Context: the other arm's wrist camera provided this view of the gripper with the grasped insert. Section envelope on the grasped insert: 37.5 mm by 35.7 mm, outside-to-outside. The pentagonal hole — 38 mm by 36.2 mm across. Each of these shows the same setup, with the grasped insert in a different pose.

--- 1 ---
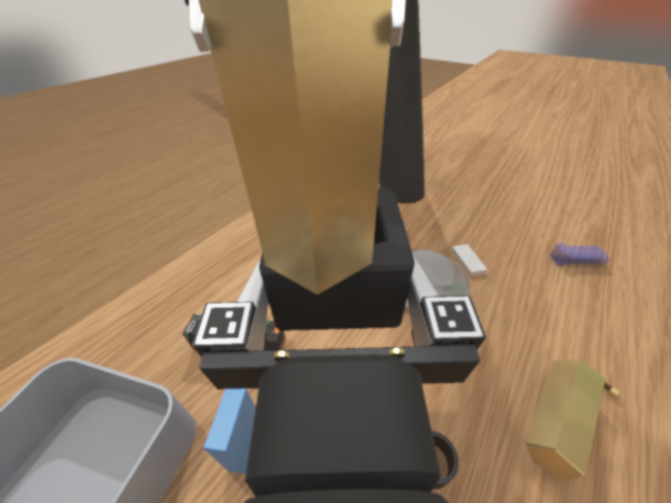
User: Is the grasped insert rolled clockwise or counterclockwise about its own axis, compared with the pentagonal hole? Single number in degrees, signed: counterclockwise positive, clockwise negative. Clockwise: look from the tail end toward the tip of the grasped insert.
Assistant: 18
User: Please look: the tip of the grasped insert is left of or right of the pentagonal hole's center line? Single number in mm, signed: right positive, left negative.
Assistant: -10.3
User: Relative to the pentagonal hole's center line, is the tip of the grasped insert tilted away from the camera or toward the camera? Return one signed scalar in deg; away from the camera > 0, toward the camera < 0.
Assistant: 0
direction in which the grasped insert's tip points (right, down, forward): [0.02, 0.73, 0.68]

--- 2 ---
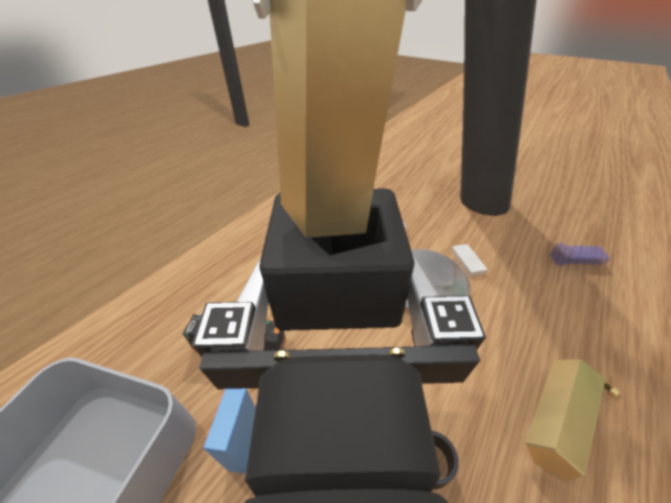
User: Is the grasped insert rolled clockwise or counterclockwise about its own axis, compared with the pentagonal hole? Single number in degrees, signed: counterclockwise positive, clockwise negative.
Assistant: -7
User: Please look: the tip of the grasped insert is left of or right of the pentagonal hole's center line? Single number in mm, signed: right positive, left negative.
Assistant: -6.7
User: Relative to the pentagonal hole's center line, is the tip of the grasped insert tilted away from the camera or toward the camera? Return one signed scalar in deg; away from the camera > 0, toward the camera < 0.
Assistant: 0
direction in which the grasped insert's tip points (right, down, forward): [-0.07, 0.73, 0.68]

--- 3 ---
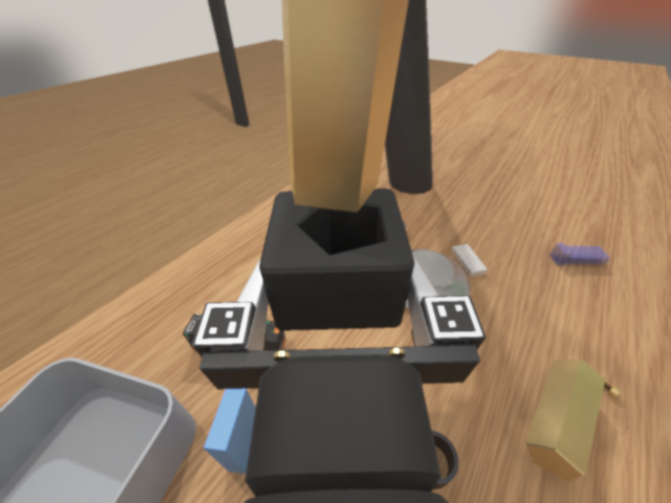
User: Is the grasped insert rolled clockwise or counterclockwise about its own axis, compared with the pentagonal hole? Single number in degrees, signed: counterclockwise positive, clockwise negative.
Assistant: -26
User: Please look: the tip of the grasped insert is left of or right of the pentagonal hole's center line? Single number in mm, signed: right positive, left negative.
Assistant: -5.1
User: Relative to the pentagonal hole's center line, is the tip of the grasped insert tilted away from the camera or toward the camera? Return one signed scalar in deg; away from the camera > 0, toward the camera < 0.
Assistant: -2
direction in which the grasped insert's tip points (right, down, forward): [-0.06, 0.75, 0.66]

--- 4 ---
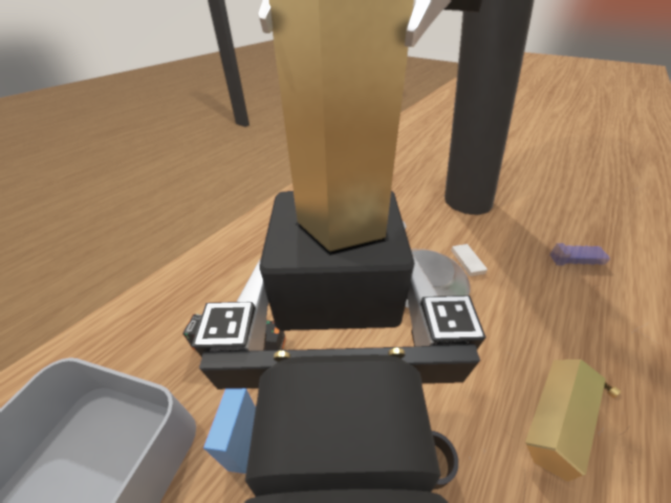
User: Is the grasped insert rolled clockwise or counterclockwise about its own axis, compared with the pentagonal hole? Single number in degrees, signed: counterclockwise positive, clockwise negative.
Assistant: 0
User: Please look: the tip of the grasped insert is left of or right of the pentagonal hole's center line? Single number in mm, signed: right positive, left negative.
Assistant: -0.1
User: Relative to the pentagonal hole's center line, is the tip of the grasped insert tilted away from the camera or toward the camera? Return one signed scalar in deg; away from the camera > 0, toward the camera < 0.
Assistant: 0
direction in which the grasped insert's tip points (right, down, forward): [0.02, 0.73, 0.68]

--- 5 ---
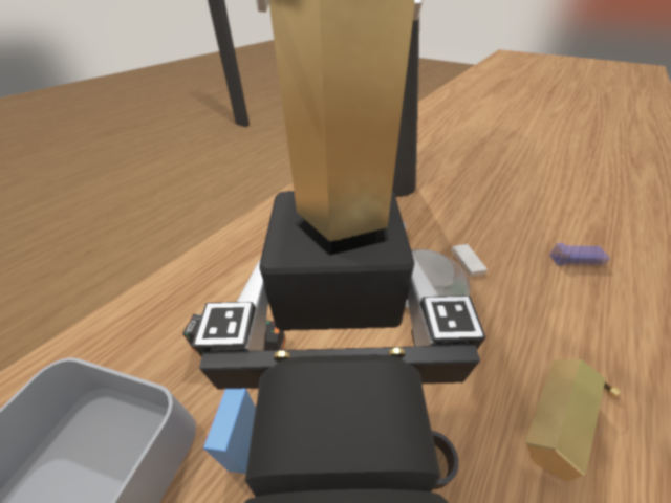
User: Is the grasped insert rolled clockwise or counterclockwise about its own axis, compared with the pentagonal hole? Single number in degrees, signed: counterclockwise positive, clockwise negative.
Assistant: 0
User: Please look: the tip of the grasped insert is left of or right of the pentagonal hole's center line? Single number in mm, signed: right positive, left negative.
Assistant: 0.2
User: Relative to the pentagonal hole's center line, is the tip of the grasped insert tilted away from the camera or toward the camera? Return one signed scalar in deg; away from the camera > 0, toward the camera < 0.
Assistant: 0
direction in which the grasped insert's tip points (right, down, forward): [0.02, 0.73, 0.69]

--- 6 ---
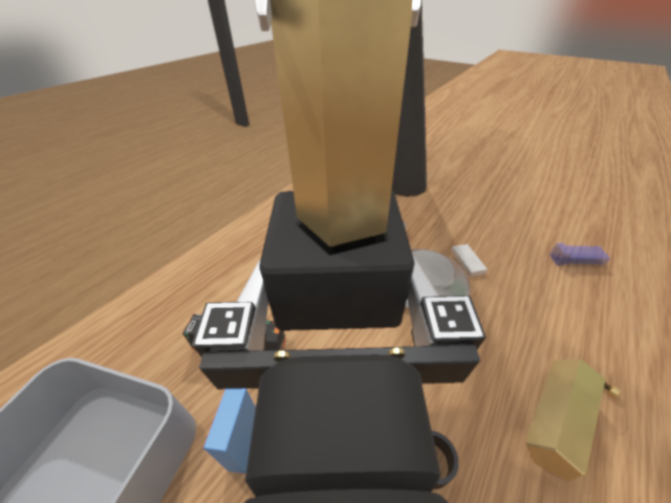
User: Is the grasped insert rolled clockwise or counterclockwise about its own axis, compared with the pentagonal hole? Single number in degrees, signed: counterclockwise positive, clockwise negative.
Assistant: 0
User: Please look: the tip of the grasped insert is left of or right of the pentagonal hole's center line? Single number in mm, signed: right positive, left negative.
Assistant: 0.0
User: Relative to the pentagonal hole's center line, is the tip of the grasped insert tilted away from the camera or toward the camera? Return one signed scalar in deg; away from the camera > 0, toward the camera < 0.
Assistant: 0
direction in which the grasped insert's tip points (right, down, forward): [0.02, 0.73, 0.68]

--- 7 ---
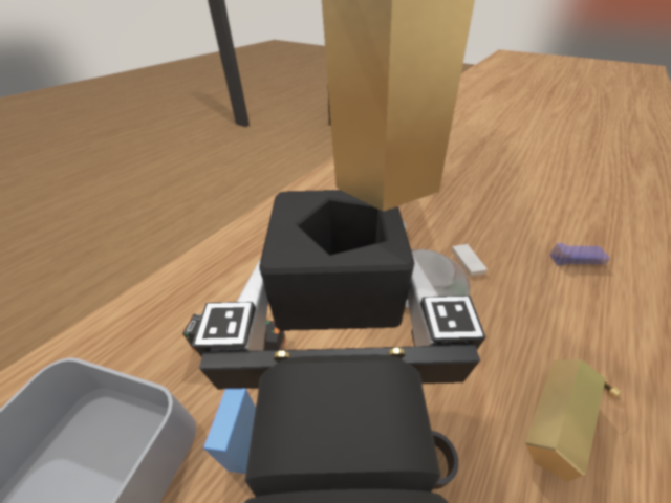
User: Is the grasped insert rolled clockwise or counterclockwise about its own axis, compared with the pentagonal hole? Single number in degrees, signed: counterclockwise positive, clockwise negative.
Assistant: 6
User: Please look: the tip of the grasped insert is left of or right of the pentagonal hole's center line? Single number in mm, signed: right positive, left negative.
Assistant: 16.4
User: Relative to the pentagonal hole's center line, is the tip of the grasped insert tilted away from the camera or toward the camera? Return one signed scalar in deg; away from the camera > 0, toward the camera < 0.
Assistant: 0
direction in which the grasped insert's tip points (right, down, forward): [0.07, 0.74, 0.67]

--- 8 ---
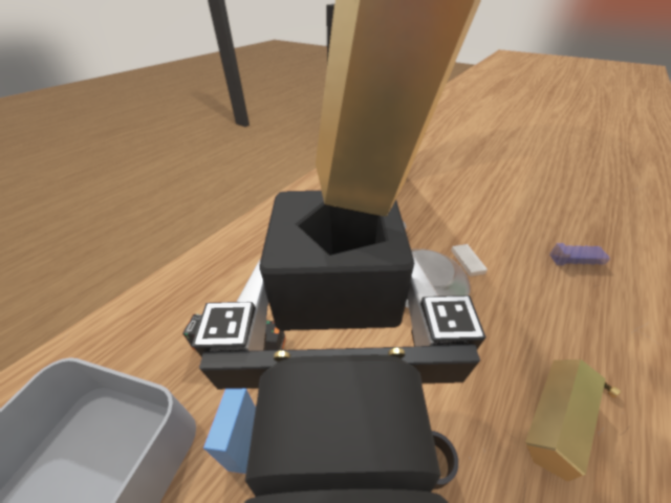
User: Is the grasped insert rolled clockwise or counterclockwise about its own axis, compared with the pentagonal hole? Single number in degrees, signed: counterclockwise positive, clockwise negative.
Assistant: -26
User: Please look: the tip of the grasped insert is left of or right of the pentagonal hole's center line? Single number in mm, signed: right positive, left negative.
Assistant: 5.6
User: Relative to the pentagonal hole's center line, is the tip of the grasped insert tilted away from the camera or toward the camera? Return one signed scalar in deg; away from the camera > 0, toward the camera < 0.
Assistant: 8
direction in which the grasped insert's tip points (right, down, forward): [-0.15, 0.61, 0.78]
